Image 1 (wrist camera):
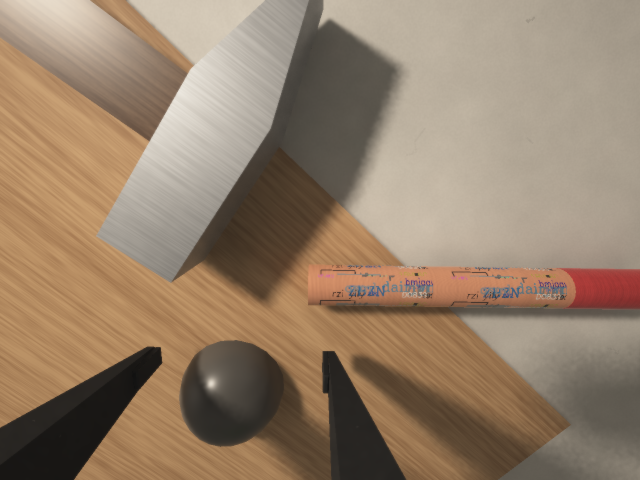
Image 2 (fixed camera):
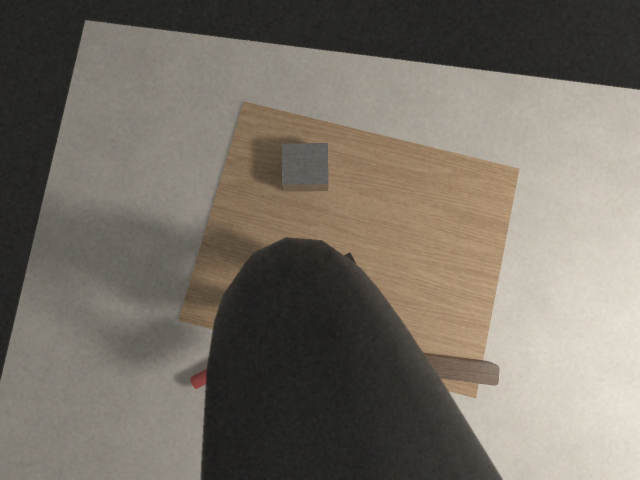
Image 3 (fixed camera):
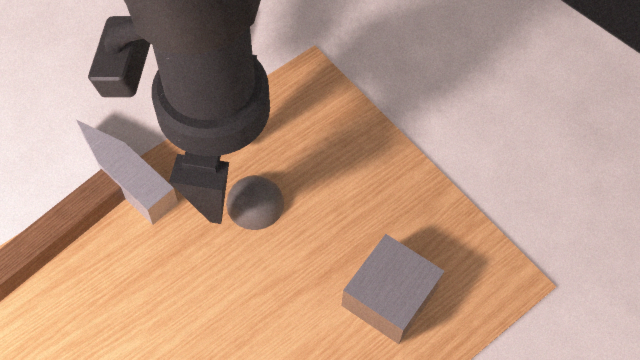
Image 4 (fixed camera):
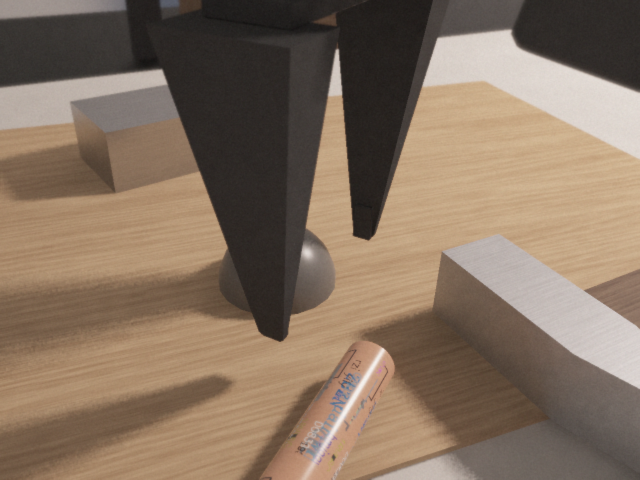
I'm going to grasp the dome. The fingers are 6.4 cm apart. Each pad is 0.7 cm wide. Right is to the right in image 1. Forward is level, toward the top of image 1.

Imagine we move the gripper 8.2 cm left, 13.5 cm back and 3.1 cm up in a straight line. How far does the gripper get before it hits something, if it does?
All the way
